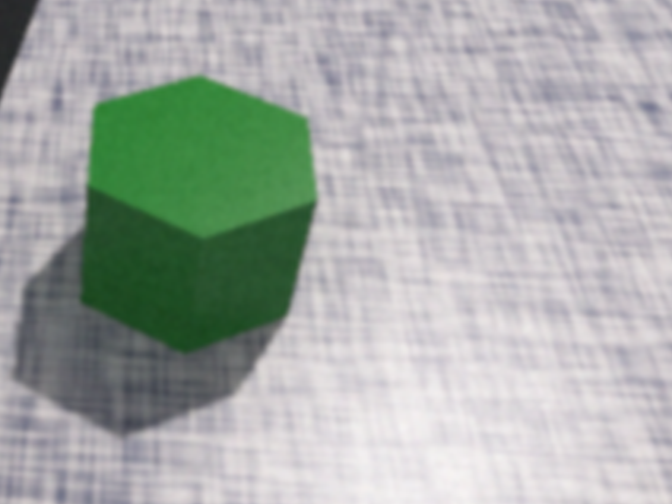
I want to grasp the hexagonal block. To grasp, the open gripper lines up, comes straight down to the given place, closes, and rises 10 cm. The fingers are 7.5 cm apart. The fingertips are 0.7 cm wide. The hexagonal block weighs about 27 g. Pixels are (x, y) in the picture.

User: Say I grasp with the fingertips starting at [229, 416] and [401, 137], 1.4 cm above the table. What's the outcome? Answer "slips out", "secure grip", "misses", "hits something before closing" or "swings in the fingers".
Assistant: slips out
